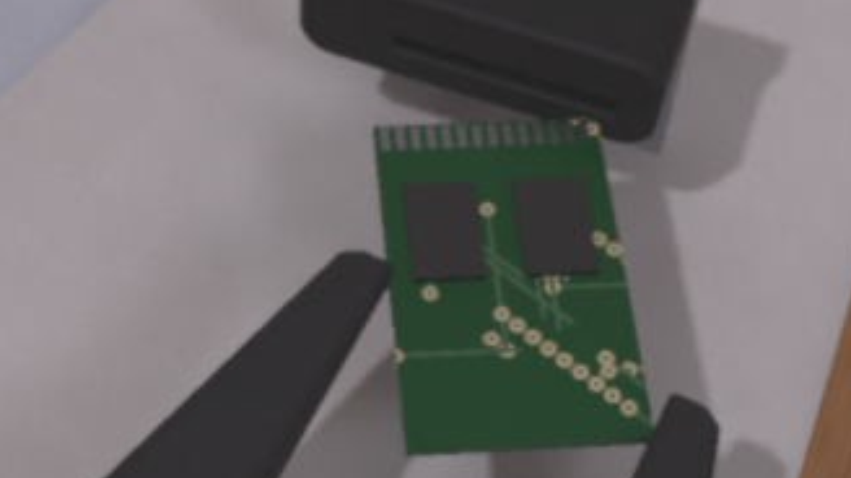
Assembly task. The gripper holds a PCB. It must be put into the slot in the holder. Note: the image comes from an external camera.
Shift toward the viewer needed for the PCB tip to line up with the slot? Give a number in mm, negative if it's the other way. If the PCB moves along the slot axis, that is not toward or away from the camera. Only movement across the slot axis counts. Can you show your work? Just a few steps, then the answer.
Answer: Tip at [484, 124], slot at [502, 76]
Gap along the axis ≈ 7.5 mm
Pushed straight in, it lands at [501, 81]
Its miss has a component of 5.2 px away from the viewer
Scale that way ≈ 4.52 px/mm
Offset = 5.2 / 4.52 = 1.2 mm
So: 1.2
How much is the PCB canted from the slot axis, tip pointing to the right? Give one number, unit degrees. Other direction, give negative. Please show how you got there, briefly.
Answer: Tip at [484, 124]
30 mm back along its center line: [513, 325]
If it were straight, that would be at [410, 312]
The difference has a component of 100.7 px to the right
At about 8.27 px/mm, that's 100.7 / 8.27 = 12.2 mm
Its rear end leans asin(12.2 / 30) = 24° that way, so its tip points to the left
So: -24
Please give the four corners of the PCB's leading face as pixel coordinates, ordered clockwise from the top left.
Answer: [373, 125], [596, 117], [595, 124], [372, 132]
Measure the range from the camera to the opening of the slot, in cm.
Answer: 28.8 cm
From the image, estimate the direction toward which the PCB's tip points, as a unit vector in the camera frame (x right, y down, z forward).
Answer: [-0.08, -0.75, 0.66]
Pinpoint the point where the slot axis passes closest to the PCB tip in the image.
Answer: [485, 119]
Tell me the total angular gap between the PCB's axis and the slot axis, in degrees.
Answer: 24°
